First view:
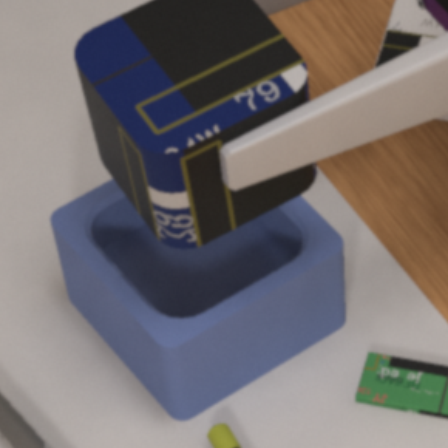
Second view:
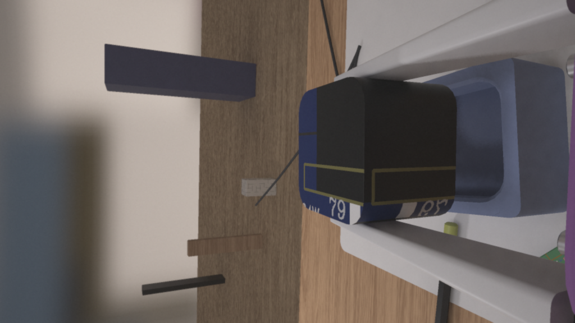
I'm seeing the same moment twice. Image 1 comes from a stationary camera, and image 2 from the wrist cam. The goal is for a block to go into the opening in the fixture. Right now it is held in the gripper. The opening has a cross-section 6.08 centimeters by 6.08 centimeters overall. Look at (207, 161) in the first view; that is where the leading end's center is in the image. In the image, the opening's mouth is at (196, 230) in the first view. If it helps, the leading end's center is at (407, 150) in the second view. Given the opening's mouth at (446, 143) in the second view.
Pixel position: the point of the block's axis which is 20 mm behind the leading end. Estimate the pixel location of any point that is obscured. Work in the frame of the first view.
(200, 120)
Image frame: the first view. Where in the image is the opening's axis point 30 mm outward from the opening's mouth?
(187, 170)
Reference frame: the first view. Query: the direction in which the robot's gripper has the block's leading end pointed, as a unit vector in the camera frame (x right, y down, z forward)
[0.04, 0.48, 0.88]
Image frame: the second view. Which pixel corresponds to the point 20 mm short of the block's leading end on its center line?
(374, 150)
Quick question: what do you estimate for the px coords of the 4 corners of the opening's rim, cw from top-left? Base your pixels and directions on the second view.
(405, 100), (496, 75), (502, 199), (408, 195)
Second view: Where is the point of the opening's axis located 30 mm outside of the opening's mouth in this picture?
(406, 141)
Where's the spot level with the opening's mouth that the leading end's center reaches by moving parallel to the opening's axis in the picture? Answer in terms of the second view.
(455, 151)
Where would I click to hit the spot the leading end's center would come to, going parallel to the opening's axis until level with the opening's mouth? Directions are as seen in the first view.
(216, 231)
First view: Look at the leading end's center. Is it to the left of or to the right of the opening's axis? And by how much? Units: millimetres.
right, 7.0 mm
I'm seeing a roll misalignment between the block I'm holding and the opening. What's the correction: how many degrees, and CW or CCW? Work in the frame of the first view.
5° CCW
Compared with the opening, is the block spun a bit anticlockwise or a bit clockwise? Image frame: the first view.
clockwise
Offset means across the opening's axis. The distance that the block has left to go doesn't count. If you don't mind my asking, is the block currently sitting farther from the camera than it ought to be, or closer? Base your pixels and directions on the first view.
closer
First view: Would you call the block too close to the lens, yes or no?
Yes
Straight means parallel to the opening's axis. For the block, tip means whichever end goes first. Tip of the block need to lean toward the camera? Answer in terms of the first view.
Yes
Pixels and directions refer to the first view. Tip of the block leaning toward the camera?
No
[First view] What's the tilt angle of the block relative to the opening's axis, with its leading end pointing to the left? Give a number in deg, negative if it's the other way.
-2
